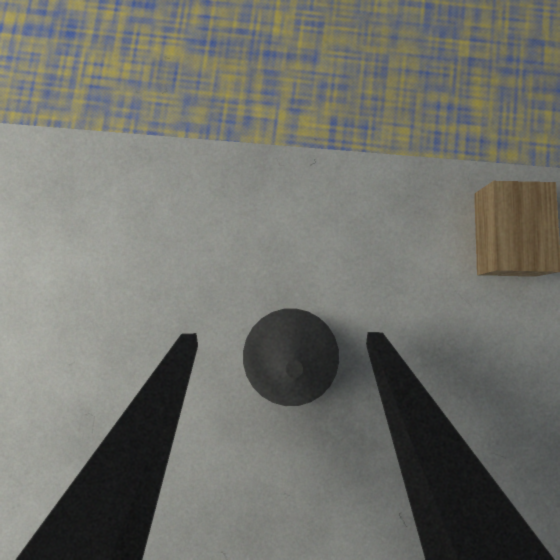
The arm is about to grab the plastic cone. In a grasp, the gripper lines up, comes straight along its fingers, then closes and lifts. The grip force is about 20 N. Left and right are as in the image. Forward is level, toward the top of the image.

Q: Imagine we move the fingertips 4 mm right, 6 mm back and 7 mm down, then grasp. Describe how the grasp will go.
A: It's held firmly, and lifts cleanly.

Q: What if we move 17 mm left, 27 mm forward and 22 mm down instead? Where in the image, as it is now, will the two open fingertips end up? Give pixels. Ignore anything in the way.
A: (173, 280) and (320, 279)

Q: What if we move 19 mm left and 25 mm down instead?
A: (169, 337) and (316, 336)

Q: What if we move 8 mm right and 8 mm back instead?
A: (216, 358) and (386, 357)
